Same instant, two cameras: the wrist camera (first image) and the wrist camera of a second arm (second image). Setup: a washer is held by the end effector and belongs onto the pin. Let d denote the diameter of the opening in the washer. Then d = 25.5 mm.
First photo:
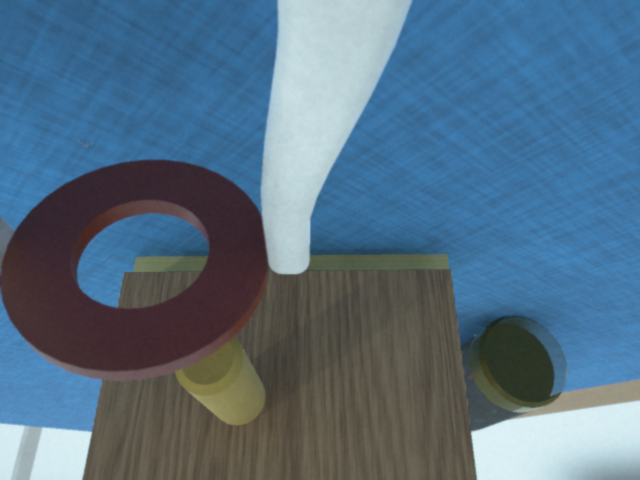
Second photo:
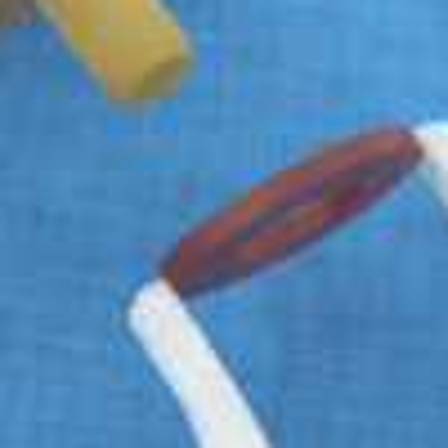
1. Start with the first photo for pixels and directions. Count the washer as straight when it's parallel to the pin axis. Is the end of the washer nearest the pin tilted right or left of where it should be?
left
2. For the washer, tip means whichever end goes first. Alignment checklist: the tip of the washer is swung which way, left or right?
left
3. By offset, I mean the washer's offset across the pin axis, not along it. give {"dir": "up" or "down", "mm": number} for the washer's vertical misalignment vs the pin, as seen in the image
{"dir": "up", "mm": 12}
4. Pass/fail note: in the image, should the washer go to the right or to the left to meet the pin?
To the right
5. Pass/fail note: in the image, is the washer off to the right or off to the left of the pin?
Off to the left
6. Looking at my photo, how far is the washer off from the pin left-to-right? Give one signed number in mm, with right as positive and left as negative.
-8 mm
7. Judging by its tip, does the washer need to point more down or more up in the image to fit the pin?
up
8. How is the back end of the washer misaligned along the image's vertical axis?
Tilted up
